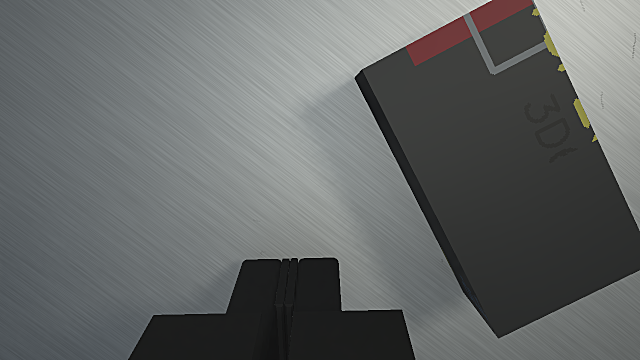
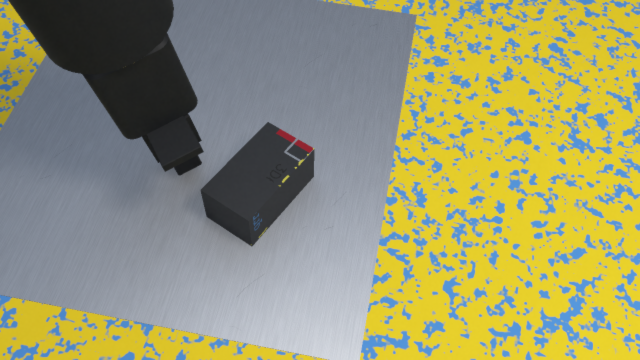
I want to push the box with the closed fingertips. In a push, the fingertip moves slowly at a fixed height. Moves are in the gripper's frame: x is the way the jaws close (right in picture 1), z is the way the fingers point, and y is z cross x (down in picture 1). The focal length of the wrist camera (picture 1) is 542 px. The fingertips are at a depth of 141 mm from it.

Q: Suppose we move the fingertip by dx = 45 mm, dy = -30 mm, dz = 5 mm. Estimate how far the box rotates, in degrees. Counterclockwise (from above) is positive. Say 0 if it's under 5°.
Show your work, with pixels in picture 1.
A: The push goes from [291, 287] to [464, 167].
In picture 1, it goes mostly right.
The center of mass is at [489, 161]. Projected to the push's height, it's at [478, 157].
The push's line passes through the center of mass.
Pushing right, through the center of mass, slides it with almost no turn.
Answer: 0
